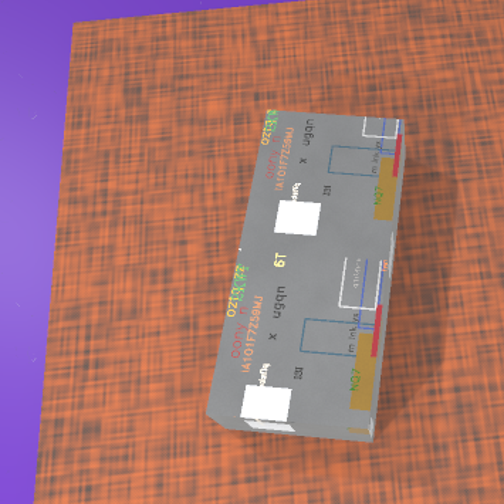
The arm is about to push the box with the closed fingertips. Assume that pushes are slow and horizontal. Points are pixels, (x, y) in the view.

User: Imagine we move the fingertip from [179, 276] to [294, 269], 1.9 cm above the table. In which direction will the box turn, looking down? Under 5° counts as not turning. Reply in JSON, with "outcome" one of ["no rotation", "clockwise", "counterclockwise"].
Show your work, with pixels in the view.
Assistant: In the view, it goes mostly right.
The center of mass is at [317, 269].
The push's line passes through the center of mass.
Pushing right, through the center of mass, slides it with almost no turn.
Answer: {"outcome": "no rotation"}
